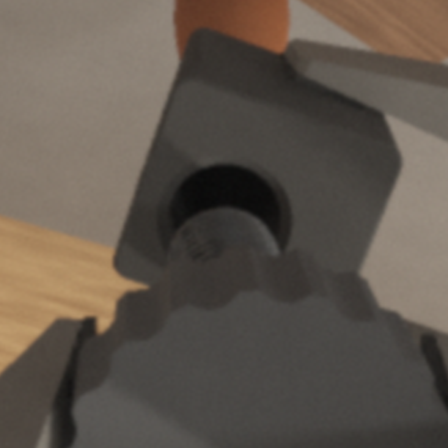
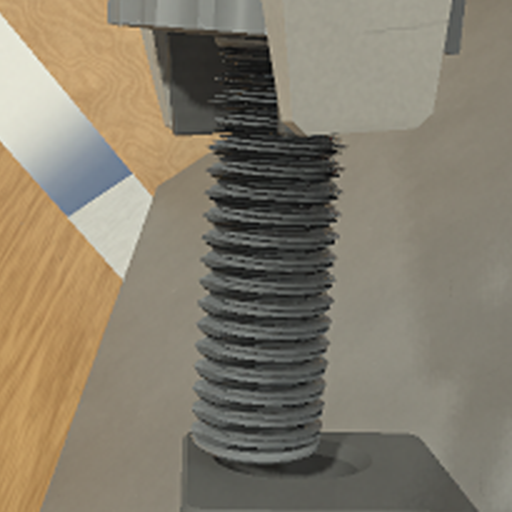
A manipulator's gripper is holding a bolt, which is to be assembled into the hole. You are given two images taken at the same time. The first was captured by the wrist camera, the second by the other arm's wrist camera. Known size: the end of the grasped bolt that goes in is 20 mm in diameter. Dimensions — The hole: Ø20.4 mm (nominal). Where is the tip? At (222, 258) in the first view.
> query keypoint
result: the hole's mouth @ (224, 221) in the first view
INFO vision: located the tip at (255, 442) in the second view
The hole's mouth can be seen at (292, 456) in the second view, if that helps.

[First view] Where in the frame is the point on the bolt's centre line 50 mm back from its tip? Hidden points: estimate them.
(244, 387)
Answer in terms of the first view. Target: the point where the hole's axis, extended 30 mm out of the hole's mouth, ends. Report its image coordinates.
(219, 284)
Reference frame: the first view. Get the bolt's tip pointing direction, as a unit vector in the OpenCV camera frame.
[-0.10, -0.20, 0.97]
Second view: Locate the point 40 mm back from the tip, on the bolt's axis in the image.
(275, 175)
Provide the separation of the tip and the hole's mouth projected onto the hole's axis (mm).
3 mm
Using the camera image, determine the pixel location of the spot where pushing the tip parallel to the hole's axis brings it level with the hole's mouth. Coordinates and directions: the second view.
(255, 459)
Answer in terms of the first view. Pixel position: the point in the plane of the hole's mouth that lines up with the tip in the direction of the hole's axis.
(222, 253)
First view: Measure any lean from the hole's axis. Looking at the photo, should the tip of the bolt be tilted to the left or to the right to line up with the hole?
To the right.
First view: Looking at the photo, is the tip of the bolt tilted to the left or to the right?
To the left.
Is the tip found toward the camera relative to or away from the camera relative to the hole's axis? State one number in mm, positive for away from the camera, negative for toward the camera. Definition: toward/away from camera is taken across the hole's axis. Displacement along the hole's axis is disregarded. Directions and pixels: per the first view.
+6
